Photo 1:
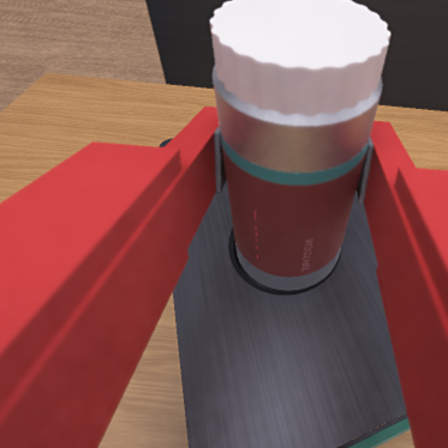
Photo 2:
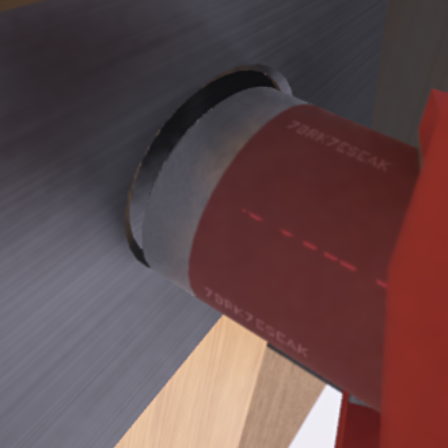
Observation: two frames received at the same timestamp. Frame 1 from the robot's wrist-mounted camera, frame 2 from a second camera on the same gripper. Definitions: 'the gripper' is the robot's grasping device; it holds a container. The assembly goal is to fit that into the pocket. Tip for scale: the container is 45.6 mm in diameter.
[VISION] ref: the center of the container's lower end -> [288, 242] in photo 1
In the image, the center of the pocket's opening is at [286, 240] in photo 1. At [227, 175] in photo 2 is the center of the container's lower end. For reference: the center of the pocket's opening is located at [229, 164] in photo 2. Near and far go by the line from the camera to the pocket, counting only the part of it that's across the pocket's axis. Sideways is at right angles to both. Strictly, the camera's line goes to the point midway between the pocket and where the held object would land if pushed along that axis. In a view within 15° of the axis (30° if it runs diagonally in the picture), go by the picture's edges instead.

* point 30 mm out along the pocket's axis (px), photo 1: [288, 198]
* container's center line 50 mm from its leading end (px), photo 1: [293, 163]
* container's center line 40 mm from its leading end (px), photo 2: [380, 252]
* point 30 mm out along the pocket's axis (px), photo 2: [337, 218]
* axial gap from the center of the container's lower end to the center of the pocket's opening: 1.7 mm
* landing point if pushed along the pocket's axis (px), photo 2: [221, 172]
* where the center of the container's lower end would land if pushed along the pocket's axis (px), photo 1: [288, 244]
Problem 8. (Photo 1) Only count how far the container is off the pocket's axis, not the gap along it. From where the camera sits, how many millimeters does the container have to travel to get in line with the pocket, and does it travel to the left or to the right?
1.3 mm, to the left
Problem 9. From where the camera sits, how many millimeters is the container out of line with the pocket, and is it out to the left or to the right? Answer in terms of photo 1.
1.3 mm, to the right
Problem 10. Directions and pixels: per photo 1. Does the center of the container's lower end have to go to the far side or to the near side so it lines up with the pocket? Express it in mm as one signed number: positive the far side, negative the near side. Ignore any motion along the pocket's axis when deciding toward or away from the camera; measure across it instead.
+2.1
